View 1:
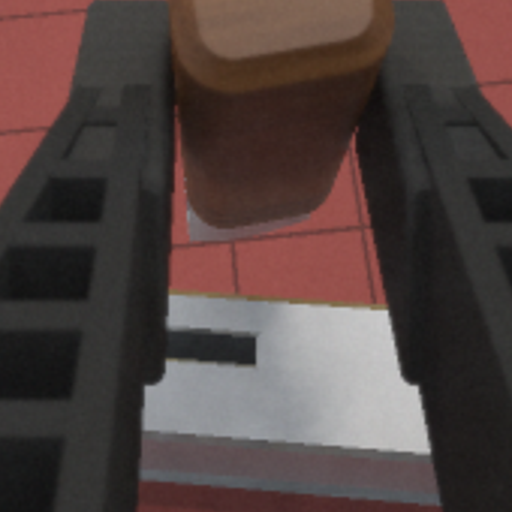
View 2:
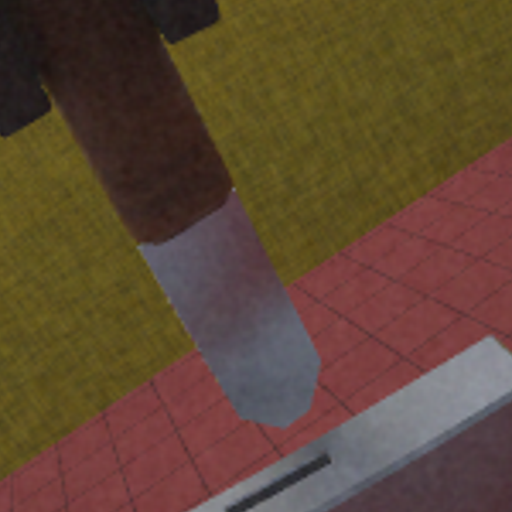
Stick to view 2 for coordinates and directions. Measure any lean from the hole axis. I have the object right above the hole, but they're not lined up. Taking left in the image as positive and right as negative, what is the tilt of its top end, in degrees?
-2°
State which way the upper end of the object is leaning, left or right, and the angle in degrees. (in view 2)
Right, 2 degrees
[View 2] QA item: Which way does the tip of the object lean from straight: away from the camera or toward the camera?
The tip leans 7° away from the camera.
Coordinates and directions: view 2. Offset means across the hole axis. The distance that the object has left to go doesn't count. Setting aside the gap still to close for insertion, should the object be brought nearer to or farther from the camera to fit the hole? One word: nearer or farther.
nearer
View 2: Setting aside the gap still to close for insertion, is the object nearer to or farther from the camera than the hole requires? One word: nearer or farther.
farther
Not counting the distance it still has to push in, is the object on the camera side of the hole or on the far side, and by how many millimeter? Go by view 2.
On the far side, 15 mm.
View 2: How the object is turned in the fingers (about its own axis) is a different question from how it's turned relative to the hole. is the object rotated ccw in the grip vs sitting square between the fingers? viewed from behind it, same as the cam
yes
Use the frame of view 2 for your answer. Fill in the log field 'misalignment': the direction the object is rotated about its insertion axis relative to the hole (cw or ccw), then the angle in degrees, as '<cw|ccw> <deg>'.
ccw 14
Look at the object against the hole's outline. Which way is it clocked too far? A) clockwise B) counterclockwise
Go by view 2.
B
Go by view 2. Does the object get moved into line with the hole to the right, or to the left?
left
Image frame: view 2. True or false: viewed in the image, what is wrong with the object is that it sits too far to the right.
True
